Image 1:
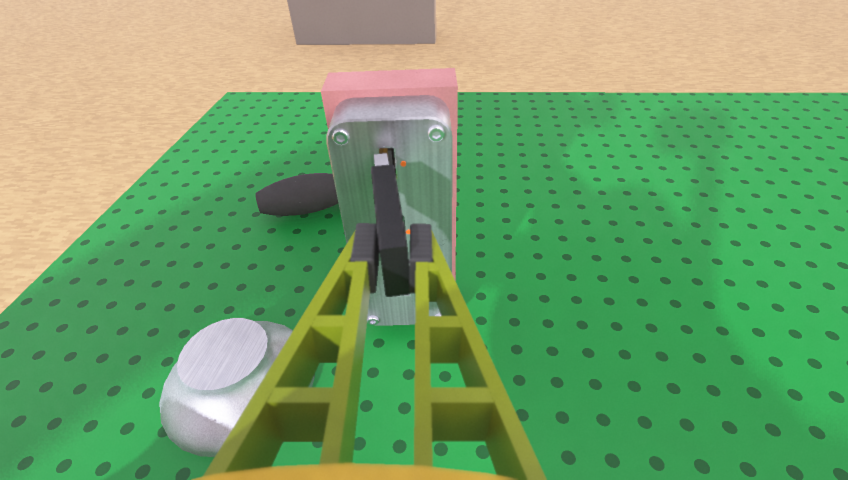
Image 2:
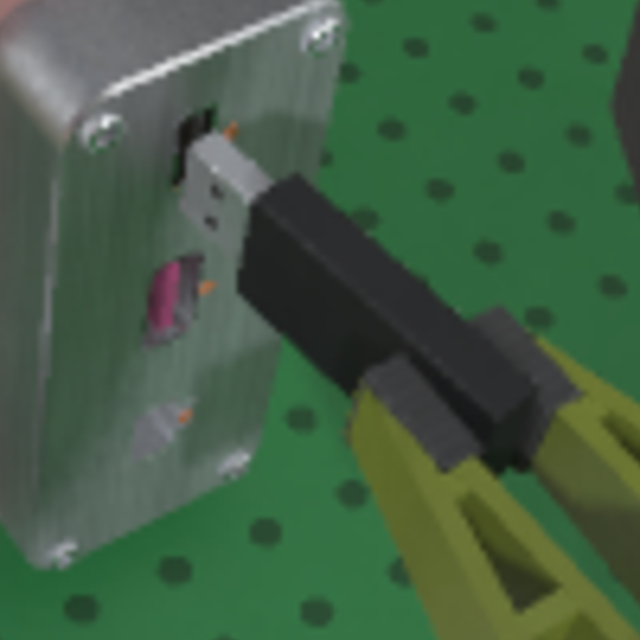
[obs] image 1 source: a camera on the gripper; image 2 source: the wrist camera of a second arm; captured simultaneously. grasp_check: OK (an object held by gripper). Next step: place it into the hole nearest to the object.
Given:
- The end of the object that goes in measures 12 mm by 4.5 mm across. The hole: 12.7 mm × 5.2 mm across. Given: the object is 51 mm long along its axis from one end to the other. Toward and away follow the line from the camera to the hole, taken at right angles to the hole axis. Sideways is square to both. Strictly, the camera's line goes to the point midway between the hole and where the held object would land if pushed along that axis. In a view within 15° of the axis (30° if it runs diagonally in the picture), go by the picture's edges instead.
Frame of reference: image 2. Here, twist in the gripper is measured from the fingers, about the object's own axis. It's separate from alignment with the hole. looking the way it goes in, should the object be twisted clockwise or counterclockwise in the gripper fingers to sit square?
clockwise

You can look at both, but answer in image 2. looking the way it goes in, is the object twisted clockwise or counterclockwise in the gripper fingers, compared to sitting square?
counterclockwise

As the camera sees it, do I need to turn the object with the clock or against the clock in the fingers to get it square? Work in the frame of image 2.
with

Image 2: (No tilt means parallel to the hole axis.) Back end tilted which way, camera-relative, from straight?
Away from the camera.

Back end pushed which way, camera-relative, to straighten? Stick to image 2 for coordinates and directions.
Toward the camera.

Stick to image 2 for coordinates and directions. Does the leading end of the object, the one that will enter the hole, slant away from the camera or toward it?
toward

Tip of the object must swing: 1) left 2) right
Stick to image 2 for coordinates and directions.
2

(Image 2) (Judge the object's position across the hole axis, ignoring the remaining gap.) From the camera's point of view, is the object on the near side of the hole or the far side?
The near side.

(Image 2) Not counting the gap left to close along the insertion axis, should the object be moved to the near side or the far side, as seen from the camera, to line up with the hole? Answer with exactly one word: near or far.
far

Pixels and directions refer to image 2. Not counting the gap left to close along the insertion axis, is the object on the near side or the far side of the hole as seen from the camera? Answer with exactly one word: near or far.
near

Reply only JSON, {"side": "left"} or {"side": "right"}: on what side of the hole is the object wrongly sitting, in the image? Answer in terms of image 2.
{"side": "left"}

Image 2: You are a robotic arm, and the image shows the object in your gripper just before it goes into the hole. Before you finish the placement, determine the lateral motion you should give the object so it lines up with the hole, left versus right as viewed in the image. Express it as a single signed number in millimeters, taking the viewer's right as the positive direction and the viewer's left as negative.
+2 mm
